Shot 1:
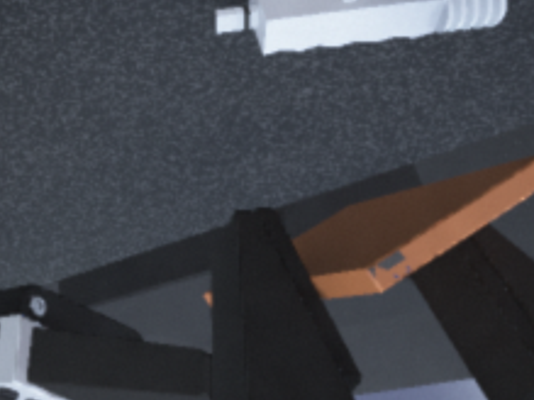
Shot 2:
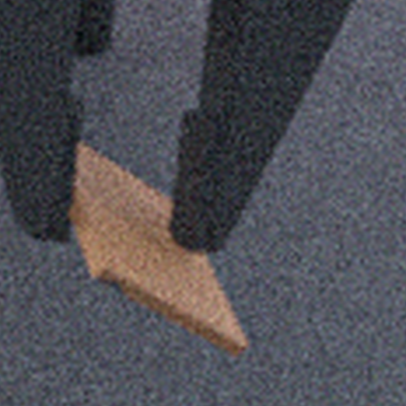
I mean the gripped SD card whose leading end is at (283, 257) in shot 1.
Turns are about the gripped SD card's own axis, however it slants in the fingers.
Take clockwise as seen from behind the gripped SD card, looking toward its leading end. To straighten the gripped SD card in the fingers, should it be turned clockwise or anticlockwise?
clockwise
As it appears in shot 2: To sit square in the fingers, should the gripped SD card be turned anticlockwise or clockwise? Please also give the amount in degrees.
26 deg anticlockwise
